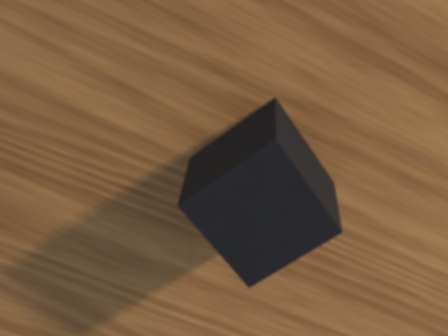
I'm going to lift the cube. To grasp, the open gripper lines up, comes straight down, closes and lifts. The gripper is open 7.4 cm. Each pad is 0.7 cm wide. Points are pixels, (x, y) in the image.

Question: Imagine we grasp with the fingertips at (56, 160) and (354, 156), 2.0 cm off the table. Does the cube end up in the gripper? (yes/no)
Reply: no
